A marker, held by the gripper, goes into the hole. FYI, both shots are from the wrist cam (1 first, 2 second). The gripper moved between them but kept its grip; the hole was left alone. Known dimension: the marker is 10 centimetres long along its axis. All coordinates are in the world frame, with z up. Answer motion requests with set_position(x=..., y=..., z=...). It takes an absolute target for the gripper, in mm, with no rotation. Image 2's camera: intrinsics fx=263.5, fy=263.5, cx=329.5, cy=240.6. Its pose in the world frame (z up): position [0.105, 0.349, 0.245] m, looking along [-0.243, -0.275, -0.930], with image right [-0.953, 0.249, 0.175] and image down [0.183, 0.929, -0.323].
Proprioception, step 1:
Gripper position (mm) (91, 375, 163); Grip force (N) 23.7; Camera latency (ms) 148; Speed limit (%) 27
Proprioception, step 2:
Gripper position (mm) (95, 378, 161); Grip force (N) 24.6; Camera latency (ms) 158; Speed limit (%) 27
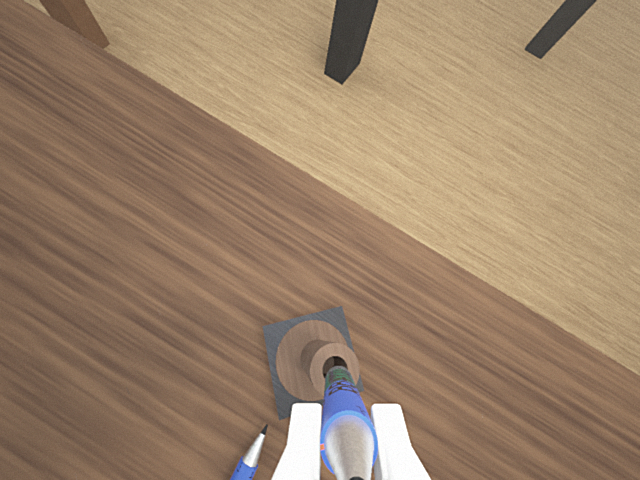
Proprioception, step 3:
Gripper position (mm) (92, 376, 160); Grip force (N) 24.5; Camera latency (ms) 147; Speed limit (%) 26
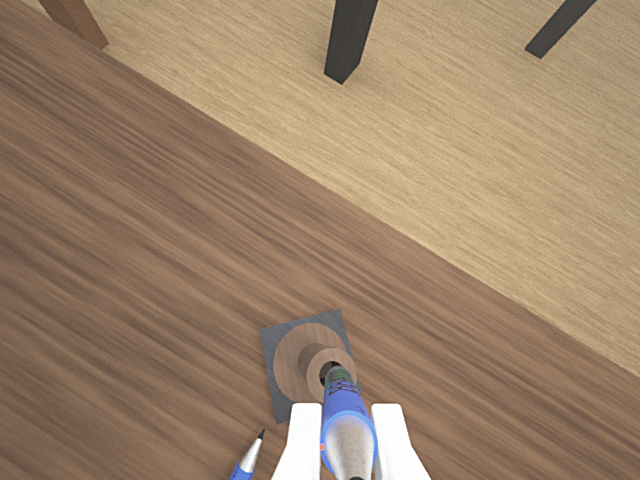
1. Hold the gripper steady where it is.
set_position(x=92, y=376, z=160)
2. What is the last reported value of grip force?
24.5 N
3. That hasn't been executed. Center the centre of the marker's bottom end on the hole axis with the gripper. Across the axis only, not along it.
set_position(x=93, y=375, z=160)
